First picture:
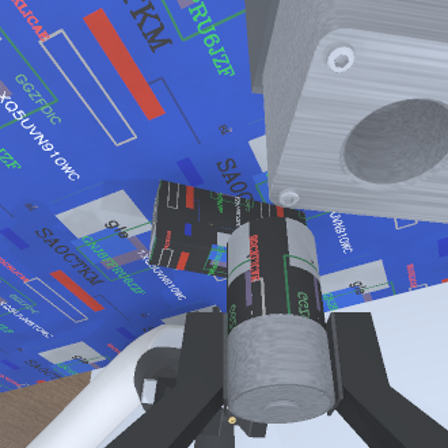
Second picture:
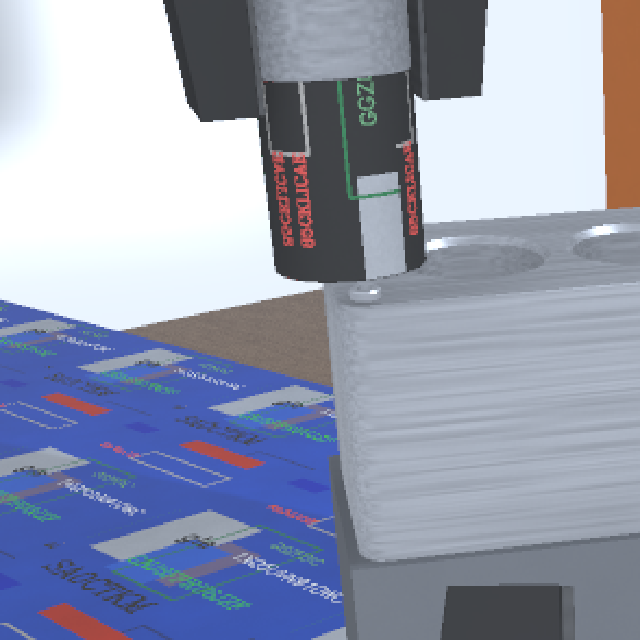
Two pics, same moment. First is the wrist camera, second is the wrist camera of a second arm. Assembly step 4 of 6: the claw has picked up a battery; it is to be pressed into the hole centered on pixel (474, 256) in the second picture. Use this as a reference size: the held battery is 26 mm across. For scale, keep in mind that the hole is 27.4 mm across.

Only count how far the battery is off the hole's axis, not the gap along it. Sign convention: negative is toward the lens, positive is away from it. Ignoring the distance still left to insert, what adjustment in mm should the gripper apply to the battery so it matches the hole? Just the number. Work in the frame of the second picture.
35.0

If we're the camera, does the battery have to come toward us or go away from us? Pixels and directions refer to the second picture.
away from us

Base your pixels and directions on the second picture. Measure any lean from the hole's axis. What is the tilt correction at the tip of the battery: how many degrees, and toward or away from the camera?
4° away from the camera

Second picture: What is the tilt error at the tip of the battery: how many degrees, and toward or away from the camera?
4° toward the camera
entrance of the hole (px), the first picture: (399, 149)
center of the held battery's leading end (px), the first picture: (270, 246)
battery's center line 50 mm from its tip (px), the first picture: (281, 406)
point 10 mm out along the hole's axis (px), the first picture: (406, 179)
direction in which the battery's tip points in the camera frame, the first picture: [-0.01, -0.86, 0.51]
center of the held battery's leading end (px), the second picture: (351, 266)
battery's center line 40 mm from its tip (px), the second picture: (327, 17)
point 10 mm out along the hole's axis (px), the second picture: (472, 205)
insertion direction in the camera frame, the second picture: [0.03, 0.87, 0.50]
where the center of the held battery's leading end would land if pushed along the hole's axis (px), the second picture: (355, 318)
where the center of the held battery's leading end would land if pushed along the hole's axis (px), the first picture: (269, 221)
